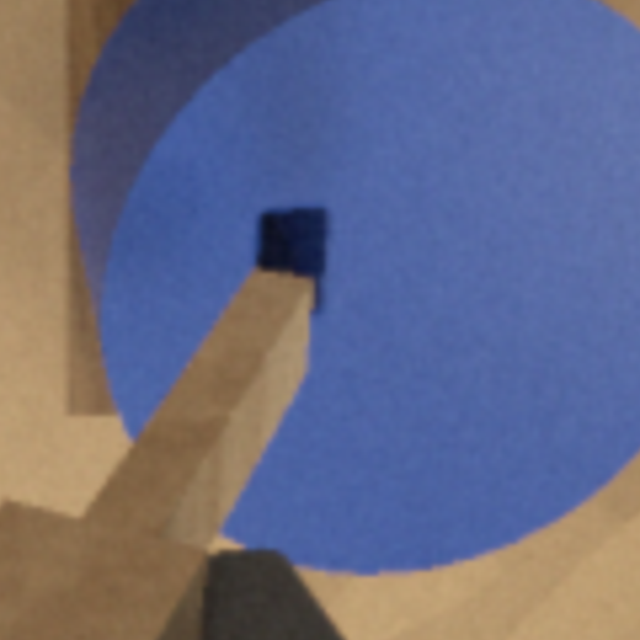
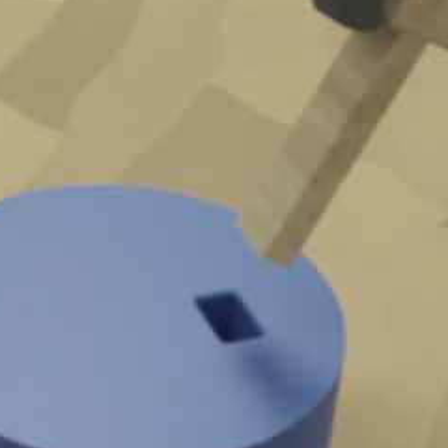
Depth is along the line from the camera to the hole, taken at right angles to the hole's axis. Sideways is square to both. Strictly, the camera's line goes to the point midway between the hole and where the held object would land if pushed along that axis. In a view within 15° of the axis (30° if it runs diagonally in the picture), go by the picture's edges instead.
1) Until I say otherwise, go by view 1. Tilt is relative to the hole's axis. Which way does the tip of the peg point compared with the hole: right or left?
Right
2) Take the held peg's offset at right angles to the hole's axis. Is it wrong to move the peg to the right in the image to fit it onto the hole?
No
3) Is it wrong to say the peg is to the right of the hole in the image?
Yes
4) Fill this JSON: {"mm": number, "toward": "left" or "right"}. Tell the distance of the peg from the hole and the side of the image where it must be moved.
{"mm": 4.1, "toward": "right"}
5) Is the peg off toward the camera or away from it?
toward
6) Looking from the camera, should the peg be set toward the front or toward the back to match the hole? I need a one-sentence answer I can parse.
It should be set toward the back.
